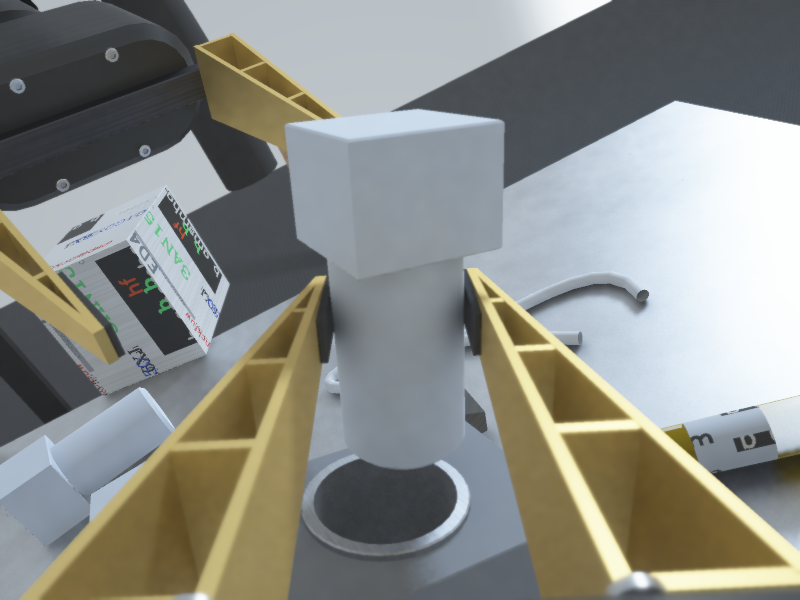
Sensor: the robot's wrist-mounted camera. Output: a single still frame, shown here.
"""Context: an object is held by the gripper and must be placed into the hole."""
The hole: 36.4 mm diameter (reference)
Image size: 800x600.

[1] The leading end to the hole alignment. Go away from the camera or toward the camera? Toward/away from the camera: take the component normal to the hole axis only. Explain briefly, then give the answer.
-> Leading end at (404, 436), hole at (385, 494)
Gap along the axis ≈ 9.3 mm
Pushed straight in, it lands at (406, 466)
Its miss has a component of 26.7 px away from the camera
Scale that way ≈ 2.29 px/mm
Offset = 26.7 / 2.29 = 11.7 mm
Final answer: toward

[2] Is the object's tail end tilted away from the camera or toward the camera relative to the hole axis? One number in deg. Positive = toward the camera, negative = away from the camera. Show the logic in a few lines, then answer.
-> If it were straight, the object would be seen about 58° from end-on
It's seen about 56° from end-on
Its tail end leans 58 - 56 = 2° toward the camera, so its leading end points away from the camera
Final answer: 2

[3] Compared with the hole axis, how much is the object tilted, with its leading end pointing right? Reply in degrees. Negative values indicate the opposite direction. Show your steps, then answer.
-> Leading end at (404, 436)
50 mm back along its center line: (395, 257)
If it were straight, that would be at (395, 254)
The difference has a component of 0.8 px left
At about 4.24 px/mm, that's 0.8 / 4.24 = 0.2 mm
Its tail end leans asin(0.2 / 50) = 0° that way
Final answer: 0

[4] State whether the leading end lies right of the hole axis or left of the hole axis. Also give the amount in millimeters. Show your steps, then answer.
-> Leading end at (404, 436), hole at (385, 494)
Gap along the axis ≈ 9.3 mm
Pushed straight in, it lands at (406, 466)
Its miss has a component of 22.1 px right
Scale that way ≈ 3.83 px/mm
Offset = 22.1 / 3.83 = 5.8 mm
Final answer: right, 5.8 mm
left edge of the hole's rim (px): (313, 498)
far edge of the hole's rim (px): (384, 454)
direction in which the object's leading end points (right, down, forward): [0.05, 0.92, 0.39]
